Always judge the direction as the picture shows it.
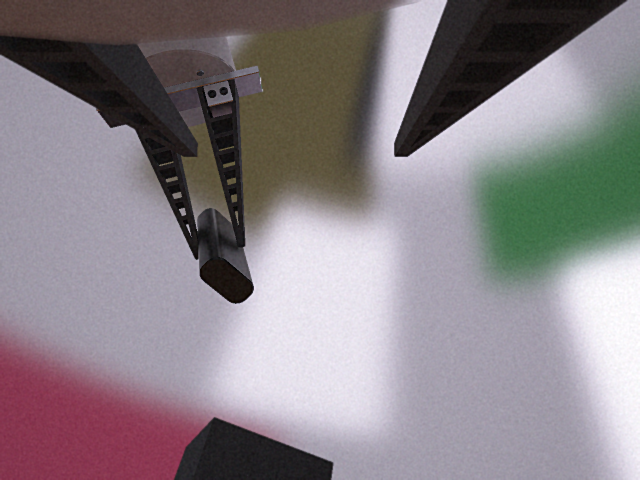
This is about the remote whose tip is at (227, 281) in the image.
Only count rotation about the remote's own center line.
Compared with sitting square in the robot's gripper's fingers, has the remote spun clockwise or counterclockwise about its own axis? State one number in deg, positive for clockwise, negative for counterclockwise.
-28
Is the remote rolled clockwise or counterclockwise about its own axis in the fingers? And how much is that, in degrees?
counterclockwise, 28 deg
